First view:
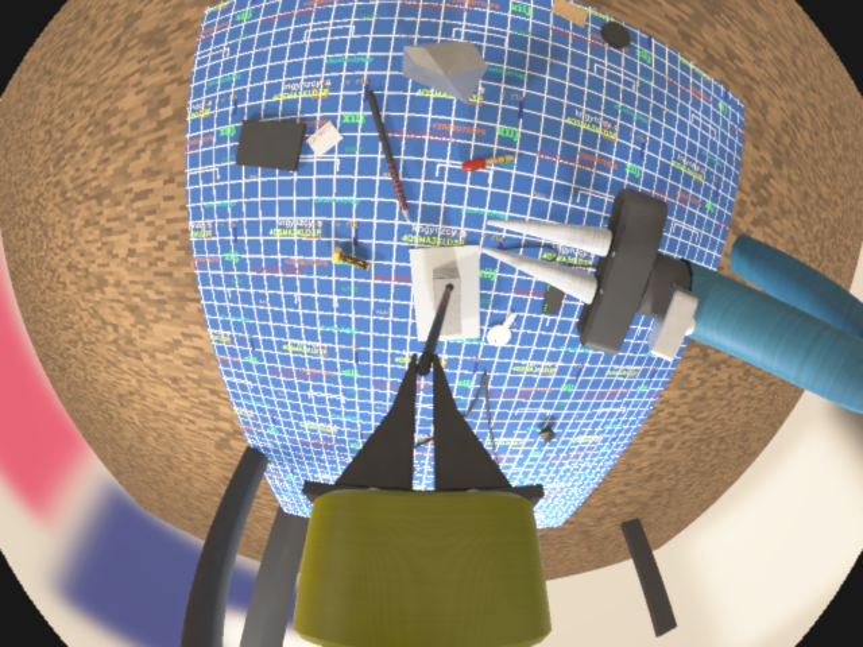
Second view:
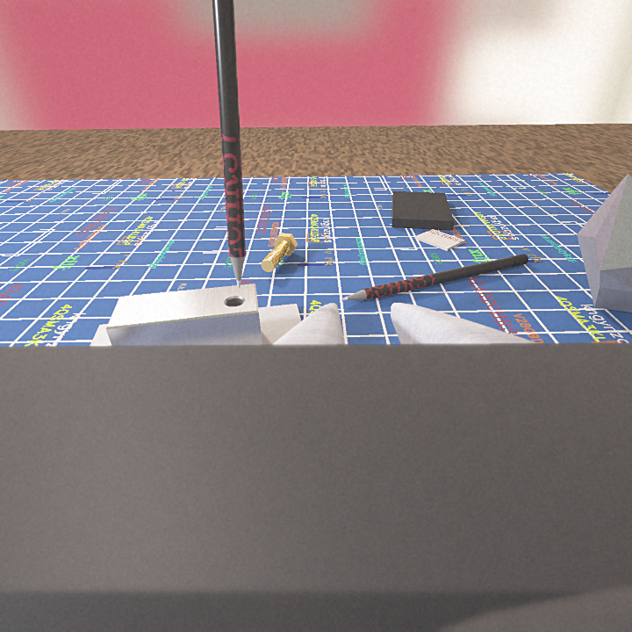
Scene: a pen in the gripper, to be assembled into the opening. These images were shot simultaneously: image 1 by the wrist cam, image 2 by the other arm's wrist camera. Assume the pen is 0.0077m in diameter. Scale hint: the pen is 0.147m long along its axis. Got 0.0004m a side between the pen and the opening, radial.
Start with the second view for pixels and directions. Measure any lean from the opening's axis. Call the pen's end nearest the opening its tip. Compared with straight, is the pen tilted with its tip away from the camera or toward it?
It's tilted with its tip toward the camera.
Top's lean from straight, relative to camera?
8° away from the camera.
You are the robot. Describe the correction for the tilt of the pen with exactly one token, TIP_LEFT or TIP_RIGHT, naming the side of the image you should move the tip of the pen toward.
TIP_RIGHT
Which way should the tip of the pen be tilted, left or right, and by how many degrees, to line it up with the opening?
Right, 4 degrees
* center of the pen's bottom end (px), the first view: (448, 287)
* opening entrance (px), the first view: (449, 287)
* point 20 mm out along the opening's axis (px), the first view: (450, 295)
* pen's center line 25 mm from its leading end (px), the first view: (446, 295)
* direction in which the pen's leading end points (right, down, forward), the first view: [0.15, -0.42, 0.90]
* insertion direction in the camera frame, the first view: [0.00, -0.48, 0.88]
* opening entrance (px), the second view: (234, 301)
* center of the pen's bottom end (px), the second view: (239, 287)
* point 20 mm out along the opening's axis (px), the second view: (228, 263)
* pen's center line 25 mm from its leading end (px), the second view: (236, 235)
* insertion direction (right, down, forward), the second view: [0.01, 0.83, 0.56]
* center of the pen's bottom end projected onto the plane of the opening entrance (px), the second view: (240, 299)
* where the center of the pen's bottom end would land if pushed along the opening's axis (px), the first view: (448, 285)
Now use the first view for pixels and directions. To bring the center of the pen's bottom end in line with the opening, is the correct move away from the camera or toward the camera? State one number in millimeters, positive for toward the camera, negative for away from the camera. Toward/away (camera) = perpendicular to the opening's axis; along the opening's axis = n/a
-3.1
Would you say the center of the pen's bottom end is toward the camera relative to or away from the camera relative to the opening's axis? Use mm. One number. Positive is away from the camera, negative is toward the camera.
-3.1
